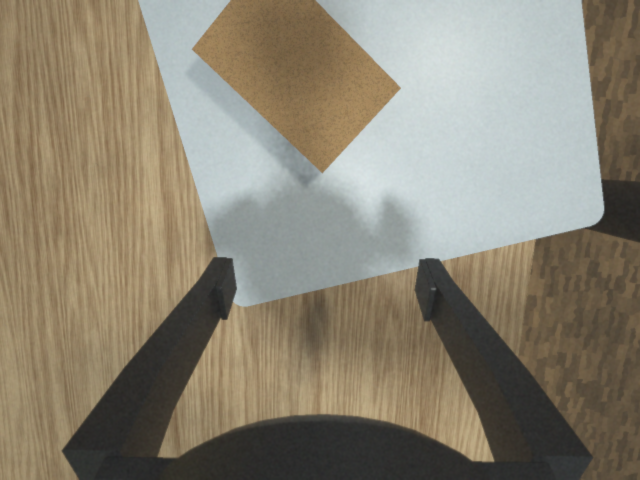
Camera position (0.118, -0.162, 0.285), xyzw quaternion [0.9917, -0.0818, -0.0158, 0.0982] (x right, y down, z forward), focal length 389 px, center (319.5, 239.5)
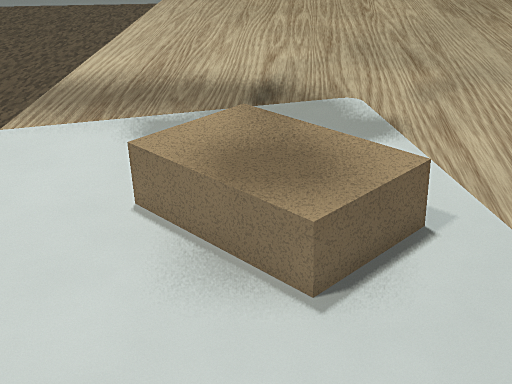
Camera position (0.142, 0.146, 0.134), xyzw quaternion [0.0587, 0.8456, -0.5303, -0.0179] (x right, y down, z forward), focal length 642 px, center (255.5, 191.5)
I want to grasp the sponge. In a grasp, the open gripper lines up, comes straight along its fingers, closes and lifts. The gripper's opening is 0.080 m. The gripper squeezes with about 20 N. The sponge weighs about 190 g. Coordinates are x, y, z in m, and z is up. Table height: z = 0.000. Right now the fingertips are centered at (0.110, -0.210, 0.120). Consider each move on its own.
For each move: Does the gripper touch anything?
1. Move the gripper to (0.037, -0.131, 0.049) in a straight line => No.
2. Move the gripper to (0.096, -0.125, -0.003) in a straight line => Yes.
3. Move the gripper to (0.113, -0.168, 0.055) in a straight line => No.
